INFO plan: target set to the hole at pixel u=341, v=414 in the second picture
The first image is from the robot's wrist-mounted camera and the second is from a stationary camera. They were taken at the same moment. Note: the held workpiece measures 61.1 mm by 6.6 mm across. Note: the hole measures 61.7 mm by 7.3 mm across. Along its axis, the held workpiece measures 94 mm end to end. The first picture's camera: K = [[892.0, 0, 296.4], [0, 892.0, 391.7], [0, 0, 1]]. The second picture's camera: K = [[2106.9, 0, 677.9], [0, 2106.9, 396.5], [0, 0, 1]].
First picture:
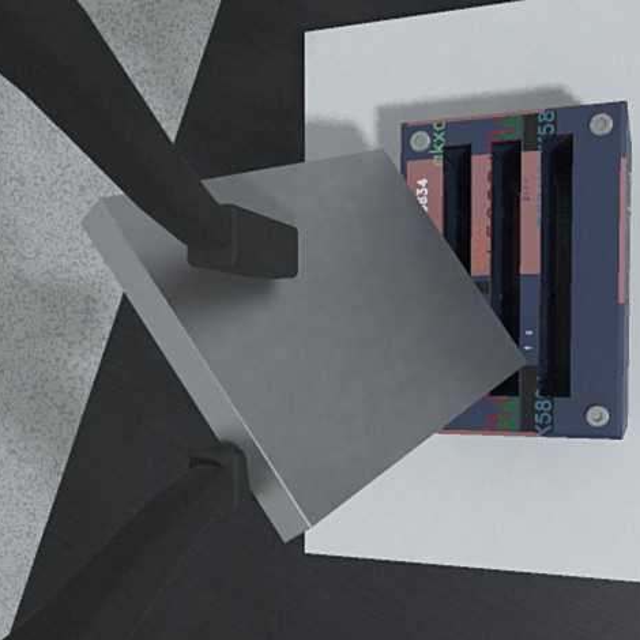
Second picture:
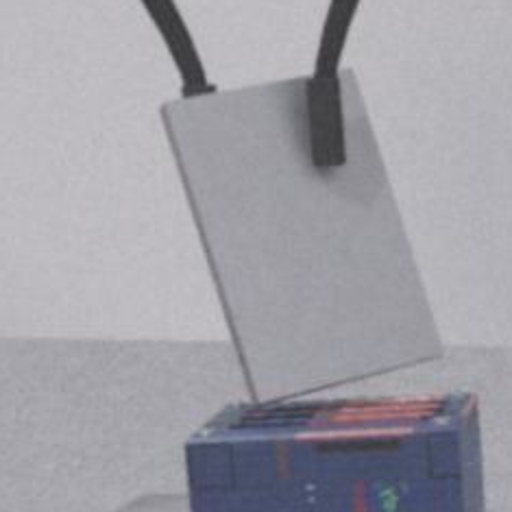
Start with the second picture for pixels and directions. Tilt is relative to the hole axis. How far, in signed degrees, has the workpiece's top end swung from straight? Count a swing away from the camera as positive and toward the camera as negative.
+16°
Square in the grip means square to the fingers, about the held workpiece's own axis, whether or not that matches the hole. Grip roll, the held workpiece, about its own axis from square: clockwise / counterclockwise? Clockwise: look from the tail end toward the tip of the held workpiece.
Counterclockwise
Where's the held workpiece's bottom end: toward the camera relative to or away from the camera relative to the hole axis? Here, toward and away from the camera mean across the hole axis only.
Away
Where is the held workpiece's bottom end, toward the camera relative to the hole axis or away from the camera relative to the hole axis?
Away
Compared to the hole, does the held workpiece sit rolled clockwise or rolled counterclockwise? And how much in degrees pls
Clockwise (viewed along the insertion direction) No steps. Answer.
Counterclockwise, 32 degrees
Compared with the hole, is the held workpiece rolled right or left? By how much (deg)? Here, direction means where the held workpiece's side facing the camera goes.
Right, 32 degrees
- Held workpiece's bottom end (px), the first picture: (445, 261)
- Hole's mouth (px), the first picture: (505, 268)
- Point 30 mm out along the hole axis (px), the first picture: (482, 255)
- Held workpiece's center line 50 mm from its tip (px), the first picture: (336, 308)
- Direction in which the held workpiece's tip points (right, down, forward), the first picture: [0.55, -0.30, 0.78]
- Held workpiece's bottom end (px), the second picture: (351, 380)
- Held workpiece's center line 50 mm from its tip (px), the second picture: (300, 223)
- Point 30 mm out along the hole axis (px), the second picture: (333, 313)
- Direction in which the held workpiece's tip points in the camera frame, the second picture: [0.31, 0.95, -0.05]
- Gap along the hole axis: 8 mm
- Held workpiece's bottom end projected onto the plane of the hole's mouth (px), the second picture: (353, 405)
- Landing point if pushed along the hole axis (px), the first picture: (451, 264)
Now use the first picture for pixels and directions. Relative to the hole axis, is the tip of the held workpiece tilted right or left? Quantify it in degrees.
Right, 13 degrees
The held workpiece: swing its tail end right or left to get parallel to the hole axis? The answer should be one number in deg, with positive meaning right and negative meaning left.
+13
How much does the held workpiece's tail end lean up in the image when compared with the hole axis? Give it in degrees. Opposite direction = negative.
-15
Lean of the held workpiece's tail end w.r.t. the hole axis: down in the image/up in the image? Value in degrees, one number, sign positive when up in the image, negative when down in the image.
-15
